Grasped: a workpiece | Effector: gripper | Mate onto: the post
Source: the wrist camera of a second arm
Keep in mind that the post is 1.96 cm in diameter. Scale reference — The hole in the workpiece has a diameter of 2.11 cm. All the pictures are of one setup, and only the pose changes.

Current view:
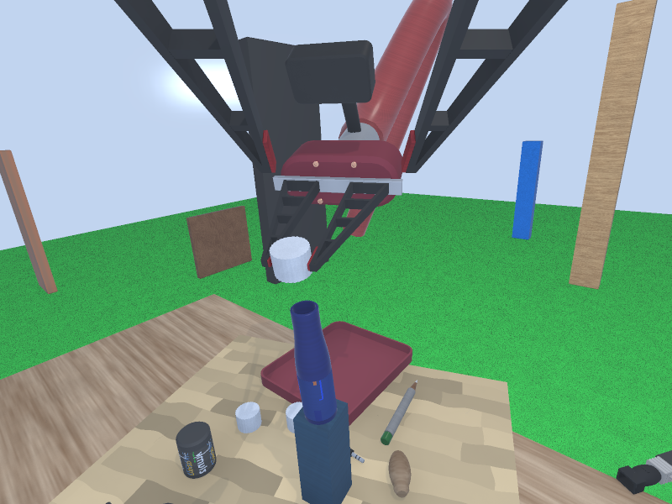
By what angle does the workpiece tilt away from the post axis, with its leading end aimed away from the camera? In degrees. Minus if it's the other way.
11

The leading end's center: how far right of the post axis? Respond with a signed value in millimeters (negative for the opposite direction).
-2.7

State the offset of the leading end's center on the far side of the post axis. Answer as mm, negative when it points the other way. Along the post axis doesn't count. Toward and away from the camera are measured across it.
1.7
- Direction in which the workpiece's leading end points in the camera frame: [0.08, 0.82, 0.57]

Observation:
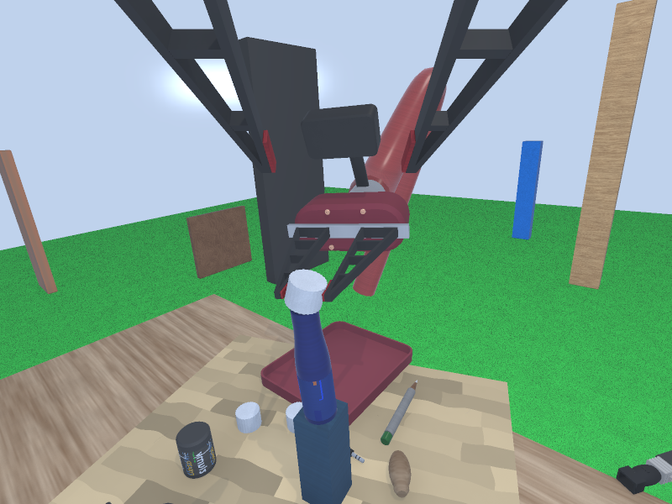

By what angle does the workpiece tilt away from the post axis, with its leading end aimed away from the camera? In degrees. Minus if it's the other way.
8

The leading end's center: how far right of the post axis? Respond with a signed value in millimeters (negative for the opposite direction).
-0.1

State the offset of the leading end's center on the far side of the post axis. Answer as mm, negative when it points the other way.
-0.2
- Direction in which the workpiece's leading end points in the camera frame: [-0.23, 0.86, 0.46]

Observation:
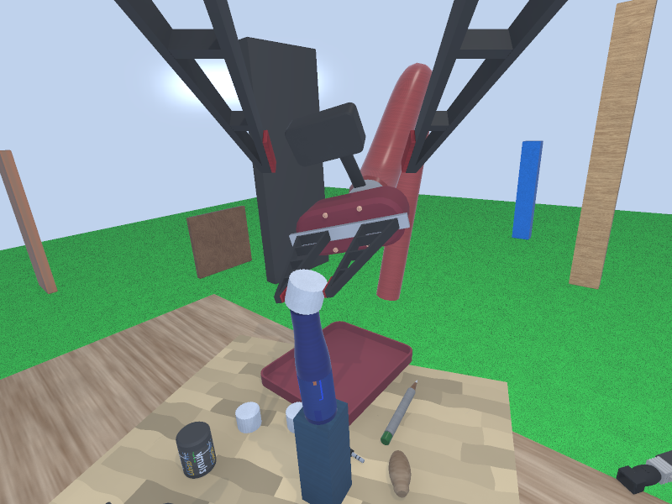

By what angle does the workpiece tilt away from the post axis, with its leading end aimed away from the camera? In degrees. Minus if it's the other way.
9

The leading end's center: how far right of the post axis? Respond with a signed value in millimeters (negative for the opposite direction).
0.1

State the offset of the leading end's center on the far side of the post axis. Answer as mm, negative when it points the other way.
-0.3
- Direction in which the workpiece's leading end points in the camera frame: [-0.23, 0.85, 0.47]

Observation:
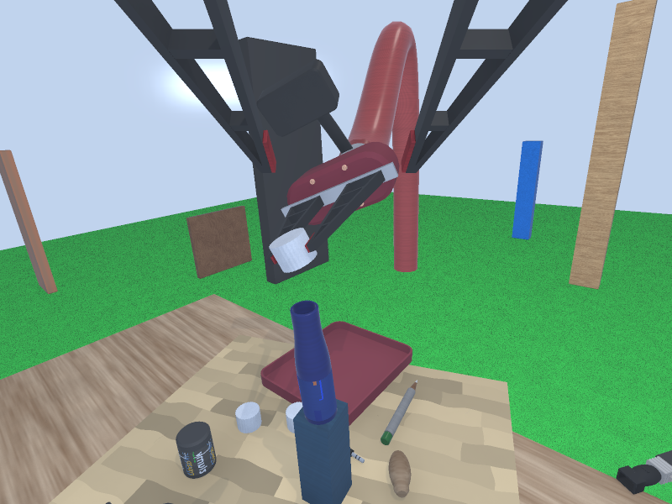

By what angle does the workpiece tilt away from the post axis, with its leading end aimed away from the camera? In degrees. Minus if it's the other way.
-5

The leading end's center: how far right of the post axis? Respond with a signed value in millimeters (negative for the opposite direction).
2.1

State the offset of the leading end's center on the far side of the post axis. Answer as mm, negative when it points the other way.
5.2
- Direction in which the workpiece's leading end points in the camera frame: [0.43, 0.84, 0.34]

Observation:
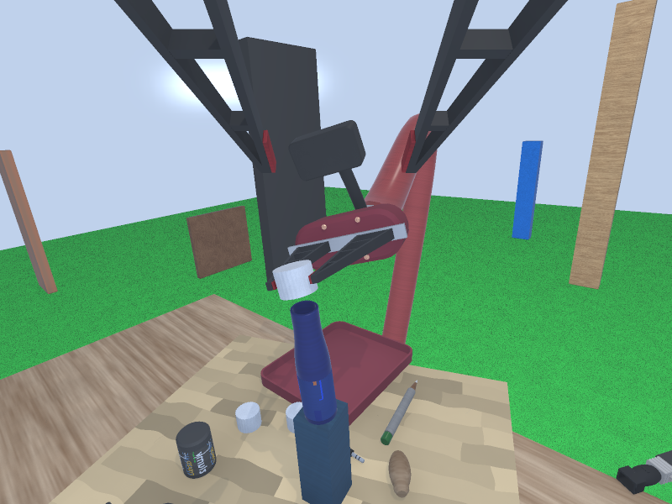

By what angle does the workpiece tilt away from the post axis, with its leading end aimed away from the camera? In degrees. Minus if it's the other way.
-15

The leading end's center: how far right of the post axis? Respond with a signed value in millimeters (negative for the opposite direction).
-1.6

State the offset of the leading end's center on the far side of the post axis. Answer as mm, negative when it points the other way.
-4.5
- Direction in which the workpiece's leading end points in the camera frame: [0.25, 0.95, 0.17]

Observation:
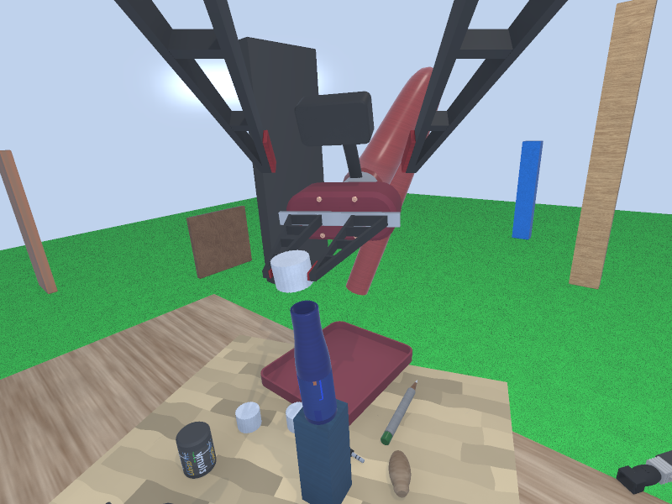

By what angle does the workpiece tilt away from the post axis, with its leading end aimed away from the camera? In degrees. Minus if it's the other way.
-1

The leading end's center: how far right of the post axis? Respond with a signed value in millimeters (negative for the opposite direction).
-3.3

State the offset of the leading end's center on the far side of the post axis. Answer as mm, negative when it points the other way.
3.5
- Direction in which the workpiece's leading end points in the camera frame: [0.14, 0.91, 0.39]

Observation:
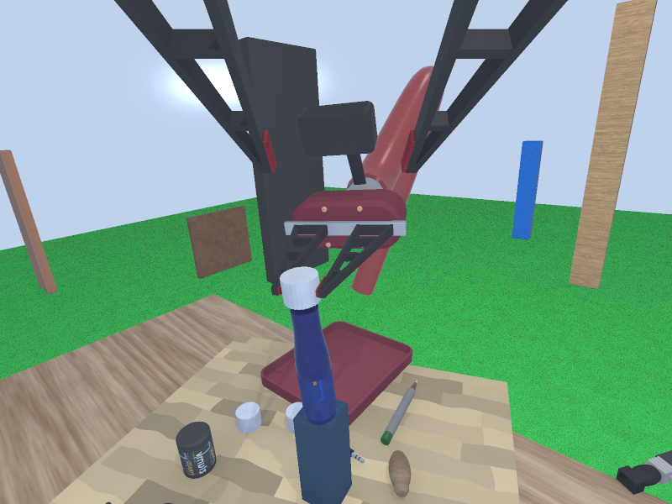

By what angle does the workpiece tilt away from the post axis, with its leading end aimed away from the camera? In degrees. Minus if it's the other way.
0

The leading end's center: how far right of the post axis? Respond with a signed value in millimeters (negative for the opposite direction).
0.0

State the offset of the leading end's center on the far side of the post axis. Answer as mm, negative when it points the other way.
0.0
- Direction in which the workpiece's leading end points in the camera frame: [0.10, 0.91, 0.40]

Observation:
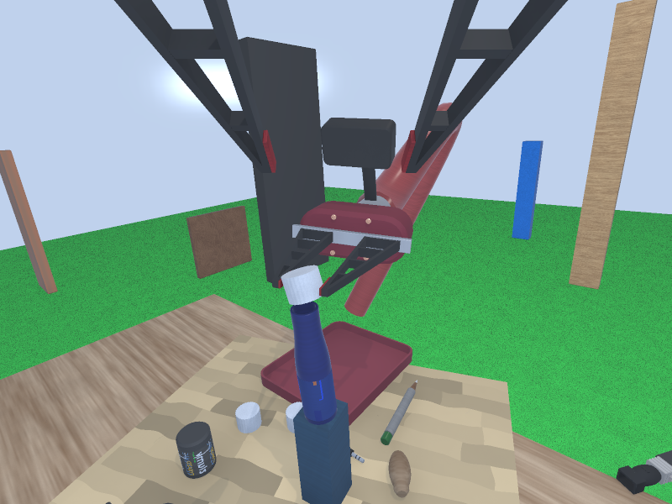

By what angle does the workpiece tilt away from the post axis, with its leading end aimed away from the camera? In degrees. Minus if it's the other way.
-14

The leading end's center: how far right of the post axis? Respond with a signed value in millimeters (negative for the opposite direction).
3.2

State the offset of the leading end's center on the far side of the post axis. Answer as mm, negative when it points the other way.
0.1
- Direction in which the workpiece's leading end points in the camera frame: [0.27, 0.95, 0.17]
